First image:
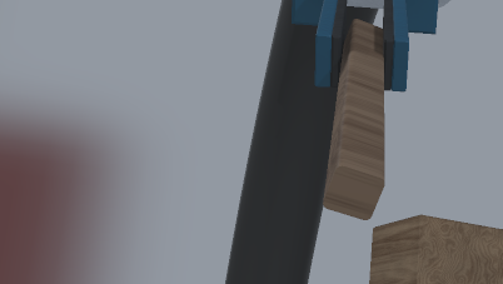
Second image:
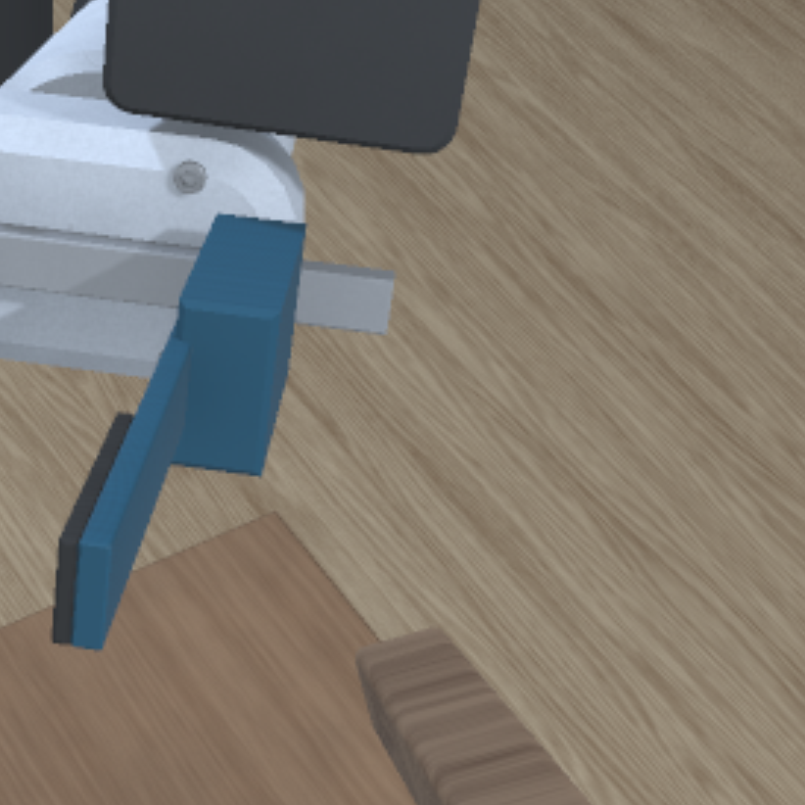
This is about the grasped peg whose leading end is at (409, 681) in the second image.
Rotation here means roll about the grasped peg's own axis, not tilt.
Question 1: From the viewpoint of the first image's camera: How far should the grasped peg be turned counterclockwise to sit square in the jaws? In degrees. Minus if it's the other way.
+17
